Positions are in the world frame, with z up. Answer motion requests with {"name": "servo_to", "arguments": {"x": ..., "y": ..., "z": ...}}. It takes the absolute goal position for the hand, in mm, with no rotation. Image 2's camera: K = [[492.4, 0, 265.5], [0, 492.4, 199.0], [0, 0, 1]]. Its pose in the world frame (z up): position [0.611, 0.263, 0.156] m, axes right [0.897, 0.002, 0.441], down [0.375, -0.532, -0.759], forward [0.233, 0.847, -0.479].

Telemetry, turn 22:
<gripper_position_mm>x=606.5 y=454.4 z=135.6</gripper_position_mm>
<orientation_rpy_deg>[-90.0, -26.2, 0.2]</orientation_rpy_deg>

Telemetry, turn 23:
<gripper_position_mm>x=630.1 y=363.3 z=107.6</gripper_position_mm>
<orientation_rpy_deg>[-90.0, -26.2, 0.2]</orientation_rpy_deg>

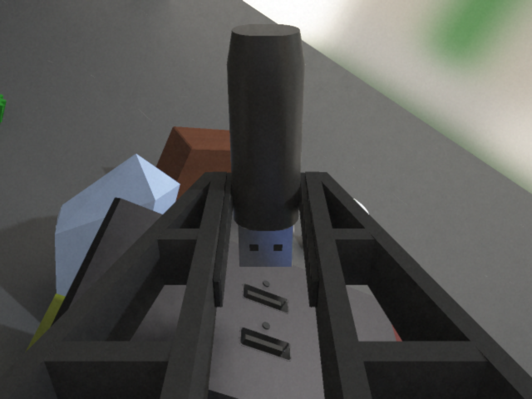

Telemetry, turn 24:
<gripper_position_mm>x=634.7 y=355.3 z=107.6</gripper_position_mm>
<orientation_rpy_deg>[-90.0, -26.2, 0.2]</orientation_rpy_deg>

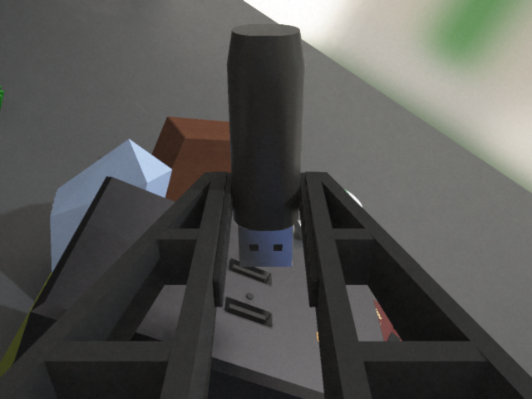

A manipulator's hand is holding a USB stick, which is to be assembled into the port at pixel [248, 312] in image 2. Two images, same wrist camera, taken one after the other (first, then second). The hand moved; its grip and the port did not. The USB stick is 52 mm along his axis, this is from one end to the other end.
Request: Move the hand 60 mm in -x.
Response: {"name": "servo_to", "arguments": {"x": 574.7, "y": 355.3, "z": 107.6}}
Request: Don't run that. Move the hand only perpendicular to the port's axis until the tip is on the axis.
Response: {"name": "servo_to", "arguments": {"x": 637.4, "y": 353.6, "z": 107.6}}
